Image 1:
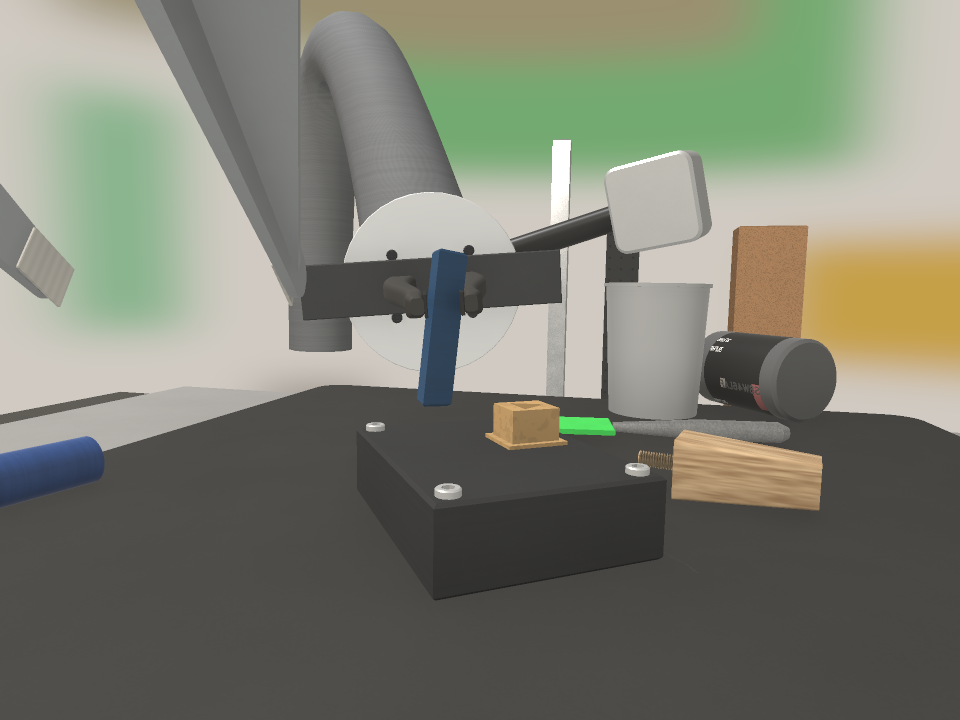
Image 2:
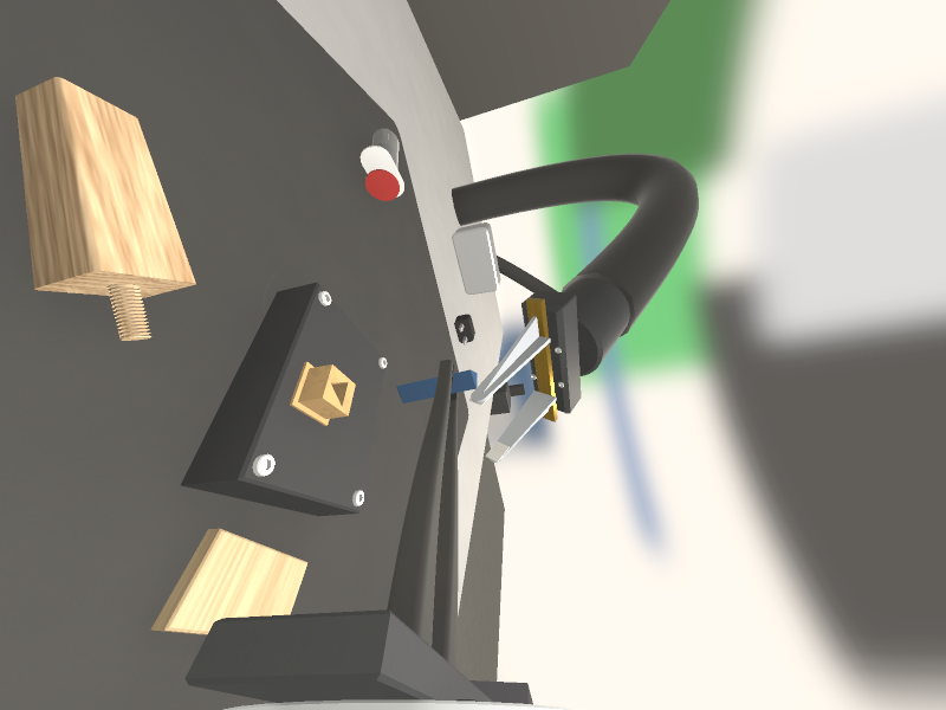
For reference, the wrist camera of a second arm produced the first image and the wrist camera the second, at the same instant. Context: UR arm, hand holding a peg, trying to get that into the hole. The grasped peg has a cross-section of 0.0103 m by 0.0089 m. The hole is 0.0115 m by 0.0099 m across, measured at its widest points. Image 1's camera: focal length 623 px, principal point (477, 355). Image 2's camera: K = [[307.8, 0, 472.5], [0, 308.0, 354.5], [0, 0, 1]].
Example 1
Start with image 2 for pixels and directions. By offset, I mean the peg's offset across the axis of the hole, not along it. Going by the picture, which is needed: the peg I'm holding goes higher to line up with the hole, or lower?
higher

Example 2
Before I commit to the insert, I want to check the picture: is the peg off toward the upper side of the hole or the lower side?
It's off toward the lower side in the picture.

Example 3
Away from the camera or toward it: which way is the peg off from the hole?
away

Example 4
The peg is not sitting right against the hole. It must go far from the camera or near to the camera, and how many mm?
Near to the camera, by 43.0 mm.

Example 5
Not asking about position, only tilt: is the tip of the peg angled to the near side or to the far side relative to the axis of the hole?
Far side
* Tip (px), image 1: (430, 404)
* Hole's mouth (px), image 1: (526, 405)
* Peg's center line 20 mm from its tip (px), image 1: (438, 332)
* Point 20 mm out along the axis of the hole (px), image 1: (527, 344)
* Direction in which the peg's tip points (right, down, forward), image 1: [-0.11, 0.99, 0.07]
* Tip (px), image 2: (401, 392)
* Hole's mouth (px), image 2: (340, 390)
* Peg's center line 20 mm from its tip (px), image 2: (435, 385)
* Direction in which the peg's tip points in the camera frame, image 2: [-0.94, 0.22, 0.27]
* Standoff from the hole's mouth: 5.7 mm
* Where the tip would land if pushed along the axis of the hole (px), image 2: (391, 394)
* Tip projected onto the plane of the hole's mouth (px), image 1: (430, 425)
